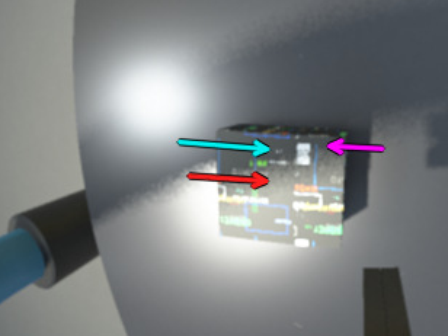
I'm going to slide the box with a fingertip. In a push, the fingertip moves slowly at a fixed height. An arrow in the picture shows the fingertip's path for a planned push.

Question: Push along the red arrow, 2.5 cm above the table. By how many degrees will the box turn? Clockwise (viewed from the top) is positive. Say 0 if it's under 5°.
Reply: 0
